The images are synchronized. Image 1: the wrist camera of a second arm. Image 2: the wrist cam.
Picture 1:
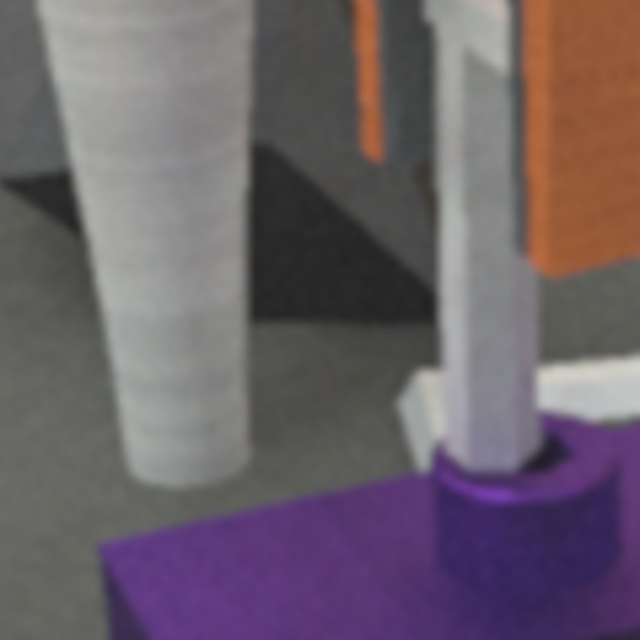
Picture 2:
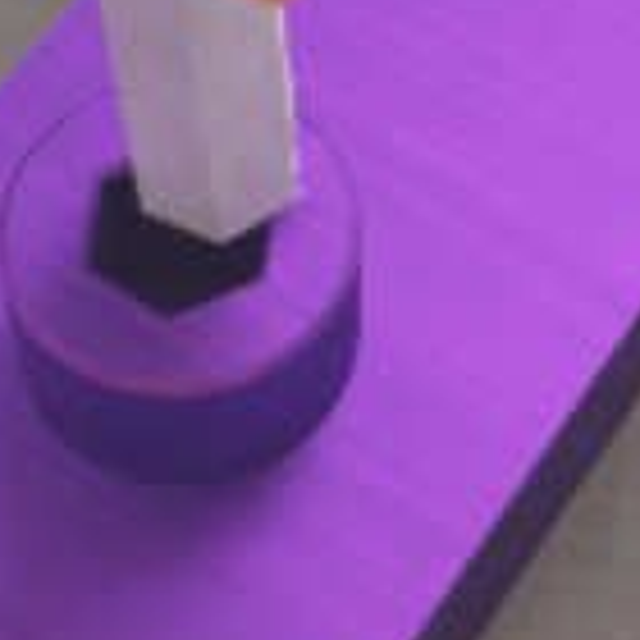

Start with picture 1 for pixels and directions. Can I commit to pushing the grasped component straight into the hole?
Not yet. Tilt the grasped component's top 4 degrees away from the viewer, pivoting on its leading end. Roll it 8 degrees clockwise, as seen from its top. Shift the grasped component 3 mm to the right and 1 mm away from the viewer. Then push it straight in.
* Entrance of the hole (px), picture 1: (525, 450)
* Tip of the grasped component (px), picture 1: (492, 452)
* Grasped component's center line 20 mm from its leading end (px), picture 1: (489, 230)
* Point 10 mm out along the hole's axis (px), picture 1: (521, 338)
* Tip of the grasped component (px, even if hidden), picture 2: (220, 172)
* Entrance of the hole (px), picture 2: (178, 224)
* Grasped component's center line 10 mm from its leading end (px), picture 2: (198, 30)
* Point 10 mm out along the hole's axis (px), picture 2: (166, 93)
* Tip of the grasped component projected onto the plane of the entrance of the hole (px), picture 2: (220, 177)
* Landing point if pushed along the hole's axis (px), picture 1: (492, 456)
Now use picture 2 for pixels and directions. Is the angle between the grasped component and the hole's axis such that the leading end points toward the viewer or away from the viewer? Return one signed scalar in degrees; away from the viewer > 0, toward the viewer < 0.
-3
